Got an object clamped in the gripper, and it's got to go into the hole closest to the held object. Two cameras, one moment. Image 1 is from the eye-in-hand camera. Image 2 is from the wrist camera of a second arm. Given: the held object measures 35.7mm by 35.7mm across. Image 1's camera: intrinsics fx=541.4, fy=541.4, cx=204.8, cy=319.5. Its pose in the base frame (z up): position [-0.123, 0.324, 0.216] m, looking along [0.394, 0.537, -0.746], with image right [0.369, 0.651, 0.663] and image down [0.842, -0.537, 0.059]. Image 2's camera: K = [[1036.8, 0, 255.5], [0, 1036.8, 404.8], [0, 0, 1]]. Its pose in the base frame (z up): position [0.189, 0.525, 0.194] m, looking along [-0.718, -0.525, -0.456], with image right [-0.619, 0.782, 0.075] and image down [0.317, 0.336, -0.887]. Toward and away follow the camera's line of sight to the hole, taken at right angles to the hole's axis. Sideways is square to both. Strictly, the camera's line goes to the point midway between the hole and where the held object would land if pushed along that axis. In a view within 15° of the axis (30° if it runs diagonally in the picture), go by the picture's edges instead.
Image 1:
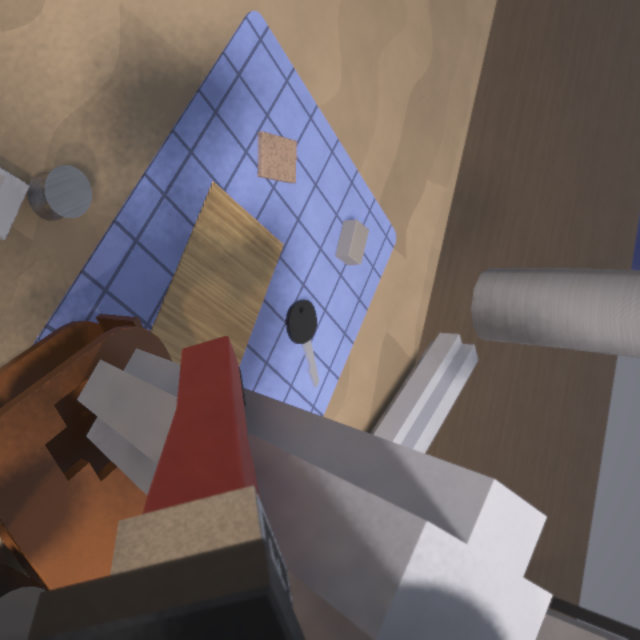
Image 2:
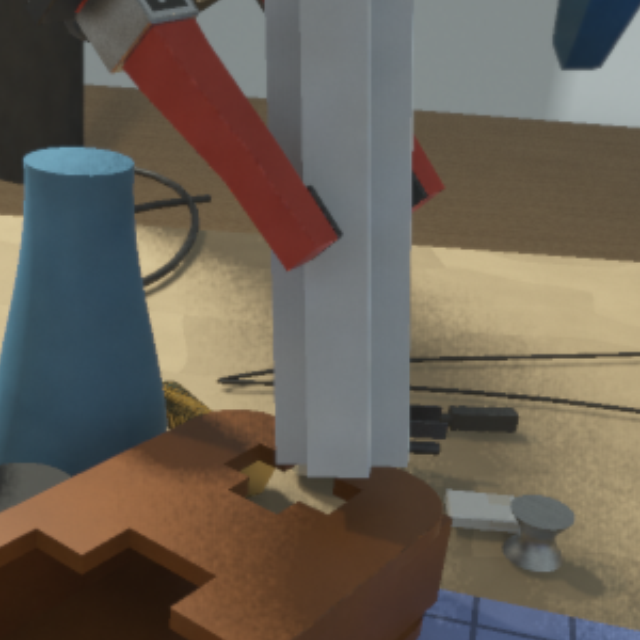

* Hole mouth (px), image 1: (96, 429)
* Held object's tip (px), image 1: (129, 401)
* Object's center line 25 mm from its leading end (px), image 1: (156, 417)
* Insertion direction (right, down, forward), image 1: [-0.66, -0.06, 0.75]
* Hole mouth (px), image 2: (292, 476)
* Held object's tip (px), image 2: (343, 456)
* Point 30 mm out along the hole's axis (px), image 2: (302, 382)
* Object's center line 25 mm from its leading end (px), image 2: (343, 368)
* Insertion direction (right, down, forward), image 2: [-0.08, 0.89, 0.46]
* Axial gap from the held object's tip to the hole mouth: 9.9 mm
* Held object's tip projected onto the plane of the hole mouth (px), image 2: (339, 486)
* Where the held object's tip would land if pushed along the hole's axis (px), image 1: (115, 396)
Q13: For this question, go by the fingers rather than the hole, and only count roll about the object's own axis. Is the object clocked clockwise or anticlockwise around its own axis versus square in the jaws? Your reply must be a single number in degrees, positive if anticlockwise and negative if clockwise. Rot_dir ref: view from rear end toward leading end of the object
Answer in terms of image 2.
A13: 30
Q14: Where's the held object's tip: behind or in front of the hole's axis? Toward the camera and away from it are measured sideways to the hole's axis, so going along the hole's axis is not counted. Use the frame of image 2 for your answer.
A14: In front
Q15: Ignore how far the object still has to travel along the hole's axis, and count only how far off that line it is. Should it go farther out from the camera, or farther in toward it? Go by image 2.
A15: Farther out from the camera, 1.9 mm.
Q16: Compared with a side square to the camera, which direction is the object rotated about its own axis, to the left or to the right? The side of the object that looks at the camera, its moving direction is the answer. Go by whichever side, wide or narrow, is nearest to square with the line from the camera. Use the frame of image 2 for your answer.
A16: Left
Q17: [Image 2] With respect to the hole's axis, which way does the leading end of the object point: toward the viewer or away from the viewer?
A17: Toward
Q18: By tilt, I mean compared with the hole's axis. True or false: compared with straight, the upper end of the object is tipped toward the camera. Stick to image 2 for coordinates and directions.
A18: False
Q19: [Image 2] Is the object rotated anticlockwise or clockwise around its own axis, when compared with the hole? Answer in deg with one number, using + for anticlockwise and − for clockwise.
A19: 29
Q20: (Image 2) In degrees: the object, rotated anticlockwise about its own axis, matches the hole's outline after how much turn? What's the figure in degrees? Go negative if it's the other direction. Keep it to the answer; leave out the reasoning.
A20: -29
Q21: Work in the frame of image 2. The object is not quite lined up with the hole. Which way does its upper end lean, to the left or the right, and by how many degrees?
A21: To the left, 7°
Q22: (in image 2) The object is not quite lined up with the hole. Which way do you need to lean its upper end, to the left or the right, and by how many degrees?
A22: To the right, 7°
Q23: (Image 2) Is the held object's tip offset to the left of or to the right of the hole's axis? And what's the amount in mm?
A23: 13.7 mm right
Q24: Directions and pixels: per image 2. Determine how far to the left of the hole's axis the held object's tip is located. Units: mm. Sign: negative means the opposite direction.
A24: -13.7
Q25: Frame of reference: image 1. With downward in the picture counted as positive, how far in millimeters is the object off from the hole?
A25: -13.6 mm
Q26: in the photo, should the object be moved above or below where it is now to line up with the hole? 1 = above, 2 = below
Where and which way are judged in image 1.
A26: 2
